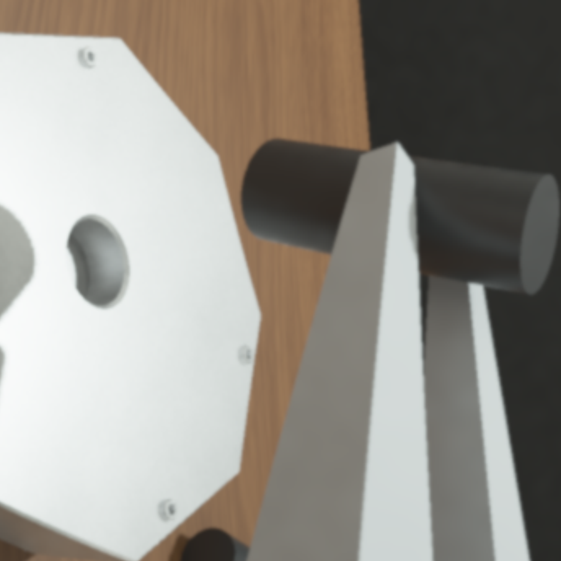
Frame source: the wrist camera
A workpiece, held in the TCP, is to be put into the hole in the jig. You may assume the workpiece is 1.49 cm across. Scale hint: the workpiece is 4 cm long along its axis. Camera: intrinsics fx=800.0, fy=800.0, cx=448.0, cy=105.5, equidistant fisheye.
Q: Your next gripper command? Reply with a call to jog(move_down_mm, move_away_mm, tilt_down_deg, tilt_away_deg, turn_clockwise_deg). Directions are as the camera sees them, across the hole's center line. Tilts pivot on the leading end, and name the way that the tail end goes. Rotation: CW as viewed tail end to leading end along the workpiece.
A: jog(5.0, 3.3, -19, 9, 0)
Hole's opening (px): [99, 261]
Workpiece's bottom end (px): [272, 189]
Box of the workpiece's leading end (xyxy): [240, 138, 302, 239]
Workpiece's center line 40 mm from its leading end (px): [538, 234]
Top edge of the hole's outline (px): [89, 218]
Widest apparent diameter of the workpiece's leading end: 103 px
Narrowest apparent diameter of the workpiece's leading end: 60 px
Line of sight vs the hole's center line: 48°
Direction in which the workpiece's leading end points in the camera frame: [-0.91, -0.09, 0.41]
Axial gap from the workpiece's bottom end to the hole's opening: 38.8 mm
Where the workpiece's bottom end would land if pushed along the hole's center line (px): [79, 234]
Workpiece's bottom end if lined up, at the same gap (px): [291, 220]
